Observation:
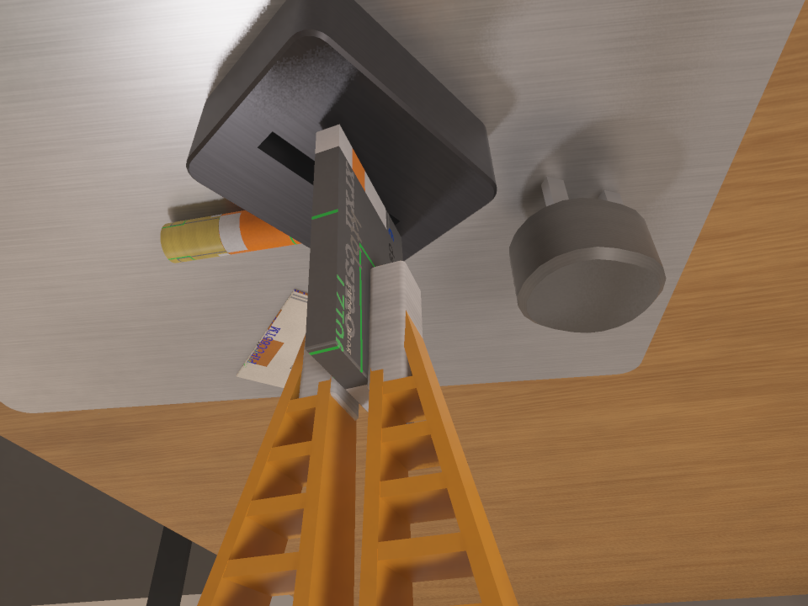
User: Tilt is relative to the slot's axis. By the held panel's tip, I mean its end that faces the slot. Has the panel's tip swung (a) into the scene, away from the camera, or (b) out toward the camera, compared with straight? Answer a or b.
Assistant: b
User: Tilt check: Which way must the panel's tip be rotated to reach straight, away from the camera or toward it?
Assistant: The tip must be rotated 2° away from the camera.
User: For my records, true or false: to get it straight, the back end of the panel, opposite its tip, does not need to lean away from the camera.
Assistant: True
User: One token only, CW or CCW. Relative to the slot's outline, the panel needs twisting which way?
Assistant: CCW
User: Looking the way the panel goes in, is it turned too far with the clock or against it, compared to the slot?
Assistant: With it
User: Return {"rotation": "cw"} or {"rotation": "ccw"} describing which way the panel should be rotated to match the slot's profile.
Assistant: {"rotation": "ccw"}
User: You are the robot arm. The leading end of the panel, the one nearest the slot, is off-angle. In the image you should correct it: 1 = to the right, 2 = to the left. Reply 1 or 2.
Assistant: 1
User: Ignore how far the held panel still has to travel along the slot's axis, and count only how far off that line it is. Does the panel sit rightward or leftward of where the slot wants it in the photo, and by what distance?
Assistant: Rightward, 8.2 mm
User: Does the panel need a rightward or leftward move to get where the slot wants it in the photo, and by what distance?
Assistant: Leftward, 8.2 mm
